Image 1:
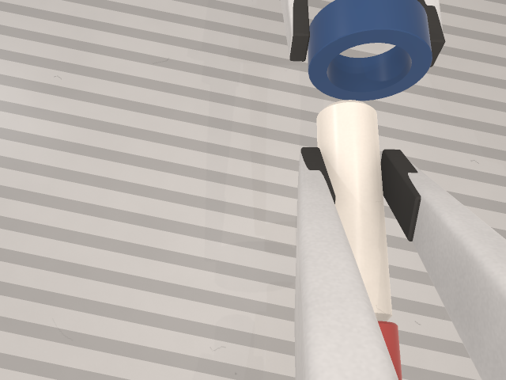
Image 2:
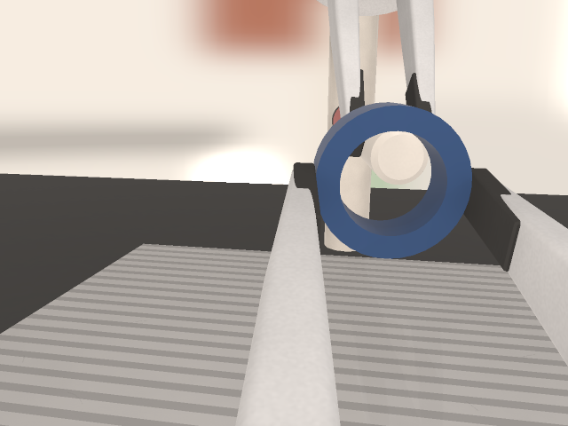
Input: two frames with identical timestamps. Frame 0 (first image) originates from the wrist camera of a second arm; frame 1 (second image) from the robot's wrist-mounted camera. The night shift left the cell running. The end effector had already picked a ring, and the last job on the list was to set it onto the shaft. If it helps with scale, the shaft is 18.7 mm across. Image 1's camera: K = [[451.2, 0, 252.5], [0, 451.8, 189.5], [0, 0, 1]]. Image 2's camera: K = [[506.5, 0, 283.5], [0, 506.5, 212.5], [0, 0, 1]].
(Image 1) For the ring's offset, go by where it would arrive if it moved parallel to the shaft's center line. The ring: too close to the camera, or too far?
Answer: Too far
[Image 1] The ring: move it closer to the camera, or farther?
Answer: Closer
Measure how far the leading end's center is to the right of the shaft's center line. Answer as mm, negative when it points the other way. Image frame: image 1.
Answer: 7.9
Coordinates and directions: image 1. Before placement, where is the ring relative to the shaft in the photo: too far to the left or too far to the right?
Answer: It's too far to the right.
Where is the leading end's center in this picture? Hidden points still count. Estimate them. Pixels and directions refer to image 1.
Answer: [368, 69]
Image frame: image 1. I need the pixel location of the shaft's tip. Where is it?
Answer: [346, 112]
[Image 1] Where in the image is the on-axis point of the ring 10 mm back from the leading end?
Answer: [366, 45]
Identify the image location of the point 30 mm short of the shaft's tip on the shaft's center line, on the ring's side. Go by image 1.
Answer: [342, 34]
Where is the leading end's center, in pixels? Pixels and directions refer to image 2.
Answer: [382, 174]
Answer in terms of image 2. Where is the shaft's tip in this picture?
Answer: [400, 157]
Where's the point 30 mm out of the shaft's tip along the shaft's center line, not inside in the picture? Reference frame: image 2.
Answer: [425, 175]
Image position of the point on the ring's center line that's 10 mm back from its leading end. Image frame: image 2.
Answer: [389, 181]
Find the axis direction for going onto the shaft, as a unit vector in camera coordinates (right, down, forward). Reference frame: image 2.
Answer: [0.01, -0.26, 0.96]
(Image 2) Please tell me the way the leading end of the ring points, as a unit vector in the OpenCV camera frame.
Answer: [0.01, -0.26, 0.96]
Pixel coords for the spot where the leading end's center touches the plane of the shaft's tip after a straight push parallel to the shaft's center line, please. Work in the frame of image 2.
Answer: [372, 163]
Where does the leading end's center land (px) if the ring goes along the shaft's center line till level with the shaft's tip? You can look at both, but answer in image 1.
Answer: [371, 116]
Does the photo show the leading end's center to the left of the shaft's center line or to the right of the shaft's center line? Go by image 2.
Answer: left
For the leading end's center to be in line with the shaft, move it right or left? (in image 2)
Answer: right
